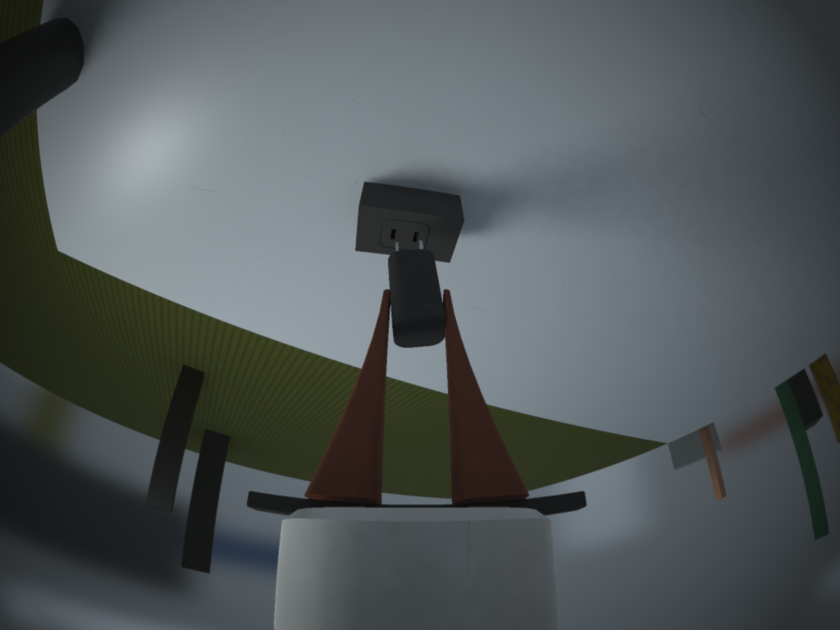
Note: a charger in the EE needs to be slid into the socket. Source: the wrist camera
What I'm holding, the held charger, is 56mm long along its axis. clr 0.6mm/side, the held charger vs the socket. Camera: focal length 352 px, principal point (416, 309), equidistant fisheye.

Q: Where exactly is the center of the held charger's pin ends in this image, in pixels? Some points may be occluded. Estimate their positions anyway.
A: (408, 245)

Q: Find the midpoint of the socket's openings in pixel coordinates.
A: (404, 235)

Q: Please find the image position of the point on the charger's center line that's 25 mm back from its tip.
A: (413, 280)

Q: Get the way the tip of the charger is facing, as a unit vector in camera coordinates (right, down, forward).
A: [-0.10, -0.80, 0.59]

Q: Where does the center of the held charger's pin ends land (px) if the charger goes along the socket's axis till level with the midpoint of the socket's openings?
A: (409, 232)

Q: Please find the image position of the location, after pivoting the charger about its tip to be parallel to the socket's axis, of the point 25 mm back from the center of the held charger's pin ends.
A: (408, 279)

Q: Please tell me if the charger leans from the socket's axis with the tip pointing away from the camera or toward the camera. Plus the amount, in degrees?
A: Toward, 2 degrees

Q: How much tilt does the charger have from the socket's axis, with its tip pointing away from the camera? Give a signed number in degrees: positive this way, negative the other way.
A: -2

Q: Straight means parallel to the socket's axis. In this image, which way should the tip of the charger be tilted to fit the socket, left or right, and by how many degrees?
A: Right, 6 degrees

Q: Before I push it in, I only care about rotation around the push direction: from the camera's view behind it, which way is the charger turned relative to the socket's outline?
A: Counterclockwise

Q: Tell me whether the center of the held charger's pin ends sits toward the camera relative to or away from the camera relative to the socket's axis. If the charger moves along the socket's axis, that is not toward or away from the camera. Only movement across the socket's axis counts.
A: Toward

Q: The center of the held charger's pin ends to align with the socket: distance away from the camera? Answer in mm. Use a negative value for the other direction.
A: 2.4

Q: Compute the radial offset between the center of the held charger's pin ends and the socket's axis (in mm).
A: 3.5 mm
